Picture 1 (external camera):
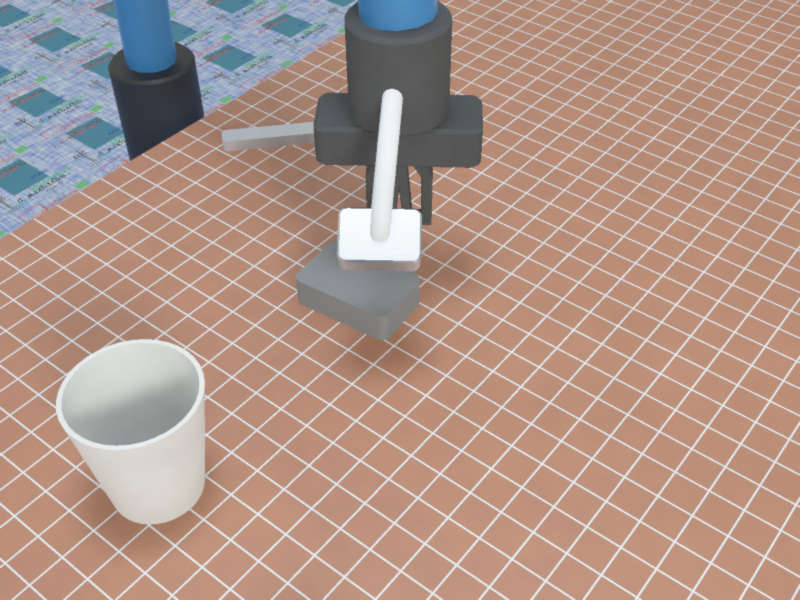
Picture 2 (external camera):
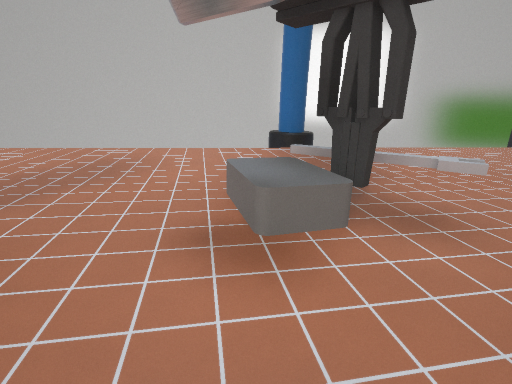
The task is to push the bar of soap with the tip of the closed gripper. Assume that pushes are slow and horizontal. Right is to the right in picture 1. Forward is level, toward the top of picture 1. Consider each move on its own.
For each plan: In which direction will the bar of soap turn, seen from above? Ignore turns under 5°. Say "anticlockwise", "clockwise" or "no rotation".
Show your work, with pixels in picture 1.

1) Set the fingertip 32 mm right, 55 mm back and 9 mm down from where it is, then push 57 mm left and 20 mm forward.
Center of mass: (358, 289)
Path: (441, 314) to (368, 296)
The line of the push goes through the center of mass.
That leaves almost no lever to turn it.
Answer: no rotation

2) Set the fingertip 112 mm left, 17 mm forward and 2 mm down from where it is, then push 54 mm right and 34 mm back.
Center of mass: (358, 289)
Path: (265, 248) to (328, 276)
Looking along the push, its line passes 1 mm right of the center of mass.
That leaves almost no lever to turn it.
Answer: no rotation
